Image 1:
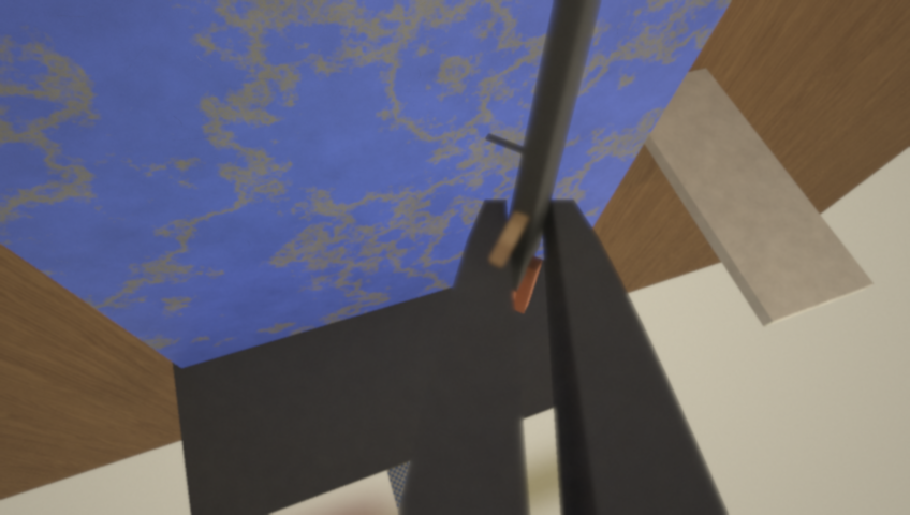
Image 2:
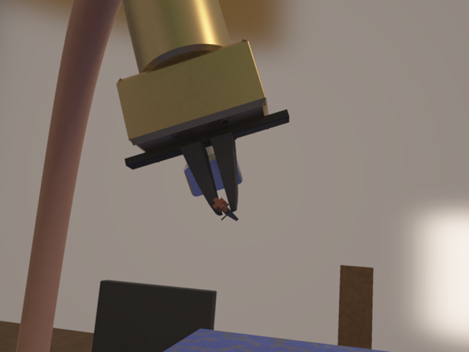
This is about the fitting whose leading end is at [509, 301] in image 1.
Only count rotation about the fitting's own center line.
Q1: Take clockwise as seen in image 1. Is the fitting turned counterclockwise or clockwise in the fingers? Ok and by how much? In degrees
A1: Clockwise, 27°
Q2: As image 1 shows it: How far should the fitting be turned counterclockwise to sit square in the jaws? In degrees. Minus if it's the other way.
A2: 27
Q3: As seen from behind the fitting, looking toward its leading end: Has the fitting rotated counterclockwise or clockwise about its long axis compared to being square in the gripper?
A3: Clockwise
